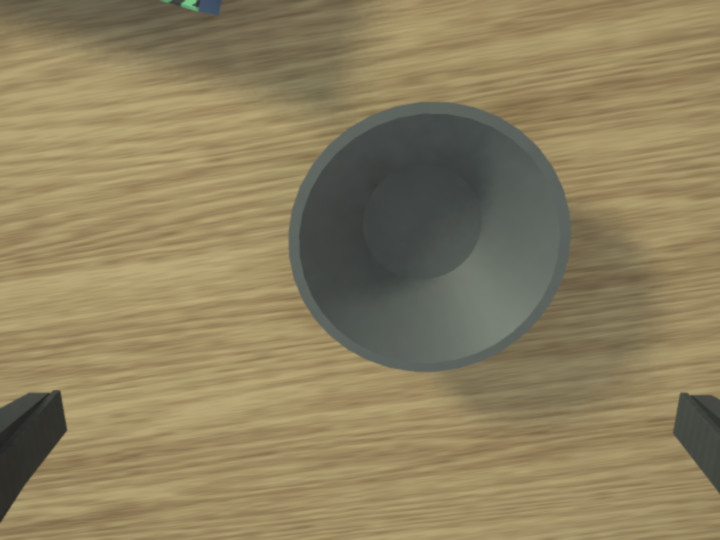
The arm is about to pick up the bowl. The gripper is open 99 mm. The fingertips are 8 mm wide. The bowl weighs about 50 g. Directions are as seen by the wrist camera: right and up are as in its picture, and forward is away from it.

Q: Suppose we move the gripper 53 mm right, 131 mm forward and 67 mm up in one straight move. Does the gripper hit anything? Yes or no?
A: Yes
